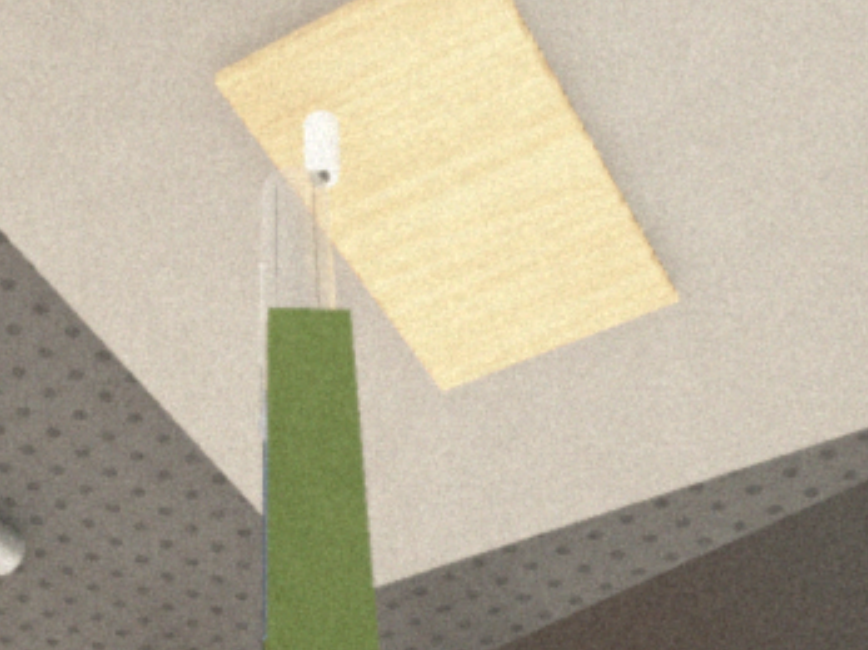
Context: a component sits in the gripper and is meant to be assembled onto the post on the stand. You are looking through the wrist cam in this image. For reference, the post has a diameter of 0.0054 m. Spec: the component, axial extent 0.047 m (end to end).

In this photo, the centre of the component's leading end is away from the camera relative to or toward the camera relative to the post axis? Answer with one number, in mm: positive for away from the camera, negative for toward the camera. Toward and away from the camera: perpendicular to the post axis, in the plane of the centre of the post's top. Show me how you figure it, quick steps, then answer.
Leading end at (294, 192), post at (322, 177)
Gap along the axis ≈ 0.3 mm
Pushed straight on, it lands at (294, 190)
Its miss has a component of 13.5 px away from the camera
Scale that way ≈ 5.5 px/mm
Offset = 13.5 / 5.5 = 2.5 mm
Answer: +2.5

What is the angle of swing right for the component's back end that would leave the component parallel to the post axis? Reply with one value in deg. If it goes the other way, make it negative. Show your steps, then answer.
Leading end at (294, 192)
20 mm back along its center line: (296, 276)
If it were straight, that would be at (294, 281)
The difference has a component of 2.9 px right
At about 7.51 px/mm, that's 2.9 / 7.51 = 0.4 mm
Its back end leans asin(0.4 / 20) = 1° that way, so its leading end points left
Answer: -1

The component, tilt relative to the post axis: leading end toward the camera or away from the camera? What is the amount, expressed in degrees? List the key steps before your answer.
If it were straight, the component would be seen about 37° from end-on
It's seen about 34° from end-on
Its back end leans 37 - 34 = 3° toward the camera, so its leading end points away from the camera
Answer: away, 3°
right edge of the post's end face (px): (337, 177)
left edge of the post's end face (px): (308, 177)
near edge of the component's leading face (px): (294, 164)
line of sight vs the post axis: 36°
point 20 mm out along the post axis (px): (324, 265)
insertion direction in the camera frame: [0.07, -0.57, 0.82]
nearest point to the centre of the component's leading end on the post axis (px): (322, 178)
